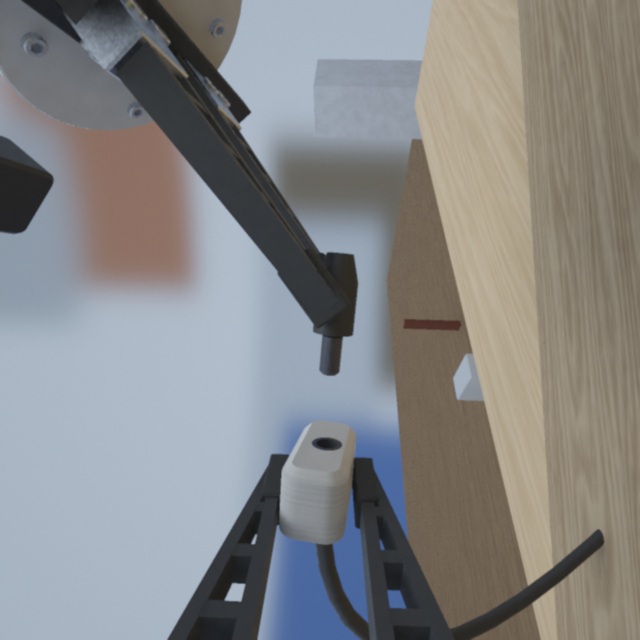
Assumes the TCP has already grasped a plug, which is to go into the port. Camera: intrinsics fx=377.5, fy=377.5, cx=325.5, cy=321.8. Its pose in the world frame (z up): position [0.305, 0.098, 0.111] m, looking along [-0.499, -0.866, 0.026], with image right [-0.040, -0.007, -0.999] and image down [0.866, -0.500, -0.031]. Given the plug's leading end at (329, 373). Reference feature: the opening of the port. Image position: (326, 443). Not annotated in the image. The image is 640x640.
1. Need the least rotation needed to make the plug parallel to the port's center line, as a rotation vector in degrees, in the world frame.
[1, 1, 2]
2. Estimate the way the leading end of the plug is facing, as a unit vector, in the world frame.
[0.78, -0.62, 0.06]
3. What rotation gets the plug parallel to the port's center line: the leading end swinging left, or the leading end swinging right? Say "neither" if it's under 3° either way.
neither
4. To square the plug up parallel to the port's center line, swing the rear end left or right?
left
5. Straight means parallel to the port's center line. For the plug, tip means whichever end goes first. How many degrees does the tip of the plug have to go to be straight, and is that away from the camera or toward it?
2°, toward the camera
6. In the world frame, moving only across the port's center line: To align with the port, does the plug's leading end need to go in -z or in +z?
-z
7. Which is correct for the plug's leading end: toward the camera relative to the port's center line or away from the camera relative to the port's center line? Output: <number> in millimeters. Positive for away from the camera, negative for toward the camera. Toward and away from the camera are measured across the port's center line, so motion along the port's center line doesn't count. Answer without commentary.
+2
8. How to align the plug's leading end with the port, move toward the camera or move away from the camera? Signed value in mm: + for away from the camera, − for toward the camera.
-2
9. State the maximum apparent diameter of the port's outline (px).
22 px
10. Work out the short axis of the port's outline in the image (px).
9 px
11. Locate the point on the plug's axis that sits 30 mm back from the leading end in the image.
(340, 258)
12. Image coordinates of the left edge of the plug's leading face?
(321, 373)
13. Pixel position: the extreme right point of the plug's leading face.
(336, 374)
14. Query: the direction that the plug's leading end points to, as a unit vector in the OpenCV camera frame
[-0.09, 0.99, 0.15]
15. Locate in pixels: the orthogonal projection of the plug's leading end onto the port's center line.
(331, 375)
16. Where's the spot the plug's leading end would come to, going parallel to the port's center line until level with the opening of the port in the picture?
(324, 440)
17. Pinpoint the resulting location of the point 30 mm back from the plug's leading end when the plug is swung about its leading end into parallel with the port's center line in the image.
(336, 258)
